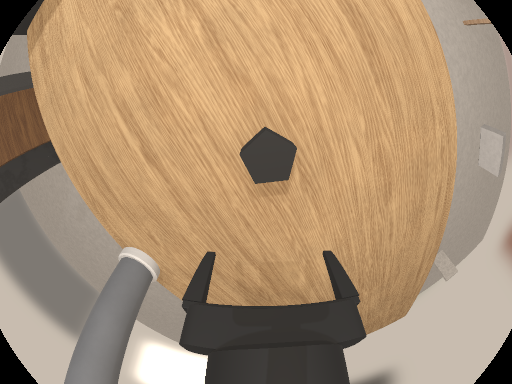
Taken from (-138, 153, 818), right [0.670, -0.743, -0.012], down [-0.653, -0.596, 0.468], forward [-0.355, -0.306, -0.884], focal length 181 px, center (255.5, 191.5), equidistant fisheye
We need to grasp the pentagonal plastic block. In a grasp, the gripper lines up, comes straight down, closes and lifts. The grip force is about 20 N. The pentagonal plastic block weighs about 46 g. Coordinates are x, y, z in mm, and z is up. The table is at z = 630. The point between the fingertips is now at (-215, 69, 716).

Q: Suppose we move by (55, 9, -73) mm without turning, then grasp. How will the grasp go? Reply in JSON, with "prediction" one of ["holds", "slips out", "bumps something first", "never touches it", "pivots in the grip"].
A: {"prediction": "bumps something first"}
